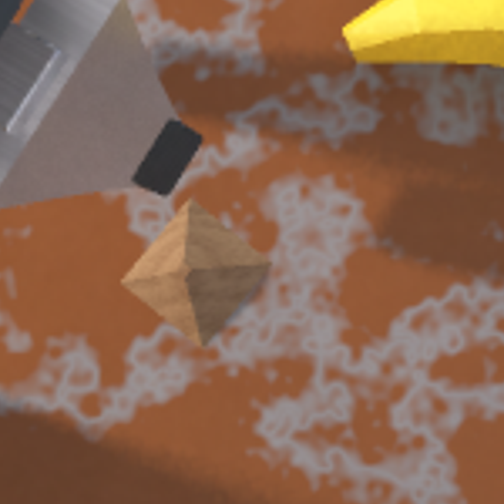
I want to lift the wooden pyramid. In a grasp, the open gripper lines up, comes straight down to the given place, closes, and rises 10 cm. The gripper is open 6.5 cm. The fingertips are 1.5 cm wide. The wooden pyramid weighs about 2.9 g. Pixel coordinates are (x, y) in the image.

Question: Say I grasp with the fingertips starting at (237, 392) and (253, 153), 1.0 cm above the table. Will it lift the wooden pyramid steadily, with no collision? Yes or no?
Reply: No
